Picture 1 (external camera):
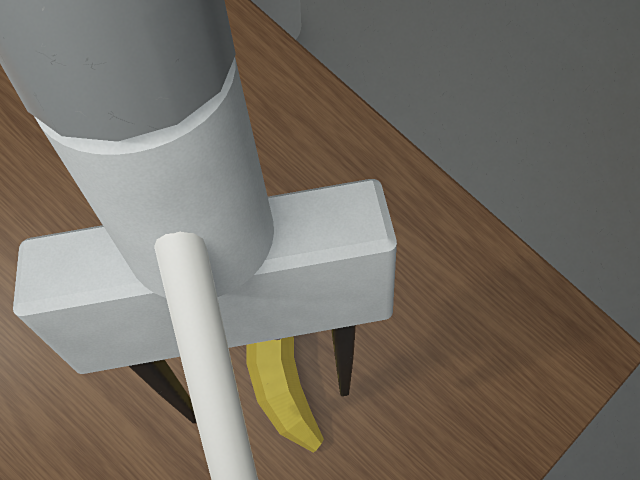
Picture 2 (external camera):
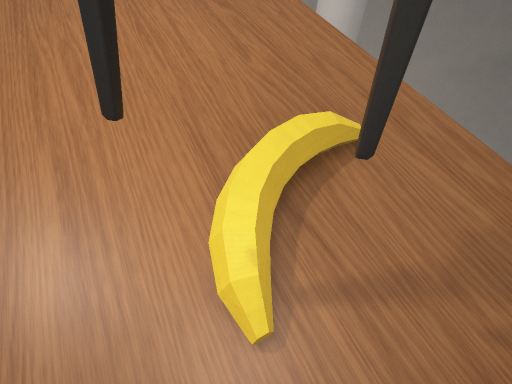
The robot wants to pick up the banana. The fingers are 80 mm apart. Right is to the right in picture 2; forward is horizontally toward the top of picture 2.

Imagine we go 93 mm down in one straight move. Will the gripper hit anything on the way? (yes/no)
yes
